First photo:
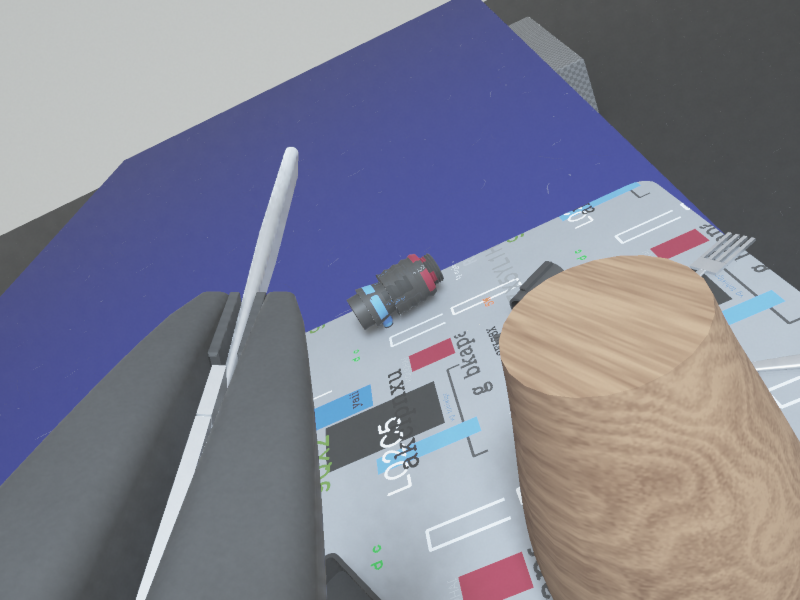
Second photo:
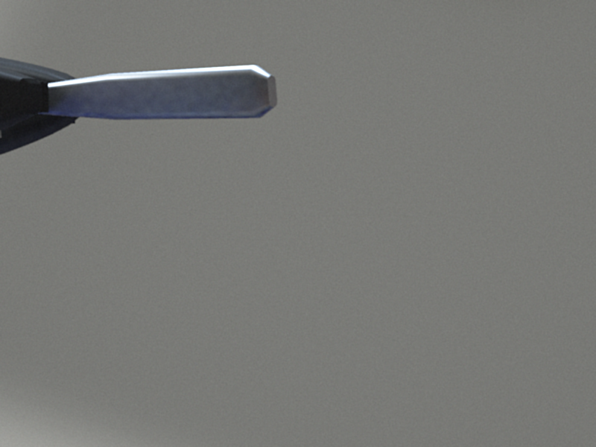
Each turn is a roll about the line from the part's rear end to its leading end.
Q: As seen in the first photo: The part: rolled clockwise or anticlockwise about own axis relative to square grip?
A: Clockwise

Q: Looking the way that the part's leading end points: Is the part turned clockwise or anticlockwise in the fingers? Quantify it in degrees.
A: Clockwise, 7°

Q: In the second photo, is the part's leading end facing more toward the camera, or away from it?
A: Toward

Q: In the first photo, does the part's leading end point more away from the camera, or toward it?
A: Away

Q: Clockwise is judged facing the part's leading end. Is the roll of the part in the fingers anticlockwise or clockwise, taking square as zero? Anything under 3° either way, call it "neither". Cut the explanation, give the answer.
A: Anticlockwise

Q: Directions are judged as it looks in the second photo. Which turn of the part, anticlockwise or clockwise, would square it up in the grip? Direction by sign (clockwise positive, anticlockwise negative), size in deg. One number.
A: 7
